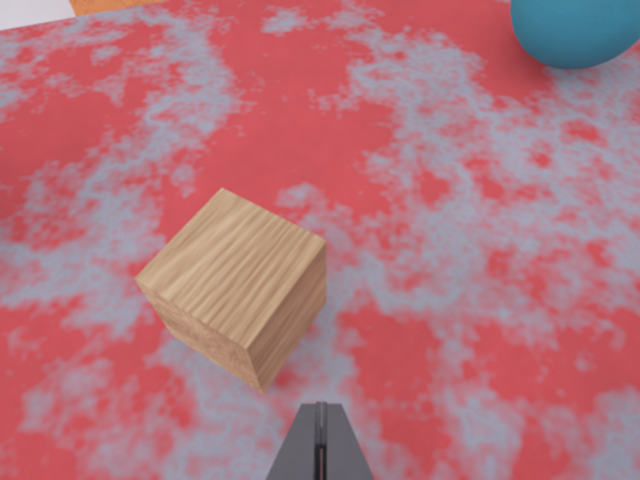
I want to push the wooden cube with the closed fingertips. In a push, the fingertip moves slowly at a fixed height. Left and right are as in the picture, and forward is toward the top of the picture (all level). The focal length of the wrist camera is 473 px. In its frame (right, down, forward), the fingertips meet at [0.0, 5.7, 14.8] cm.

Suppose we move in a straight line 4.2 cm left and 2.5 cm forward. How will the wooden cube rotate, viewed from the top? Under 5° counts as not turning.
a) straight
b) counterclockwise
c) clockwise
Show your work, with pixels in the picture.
The push goes from [321, 420] to [198, 345].
In the picture, it goes mostly left.
The center of mass is at [242, 291].
The push's line passes below the center of mass.
Pushing left, below the center of mass, turns it clockwise.
Answer: c
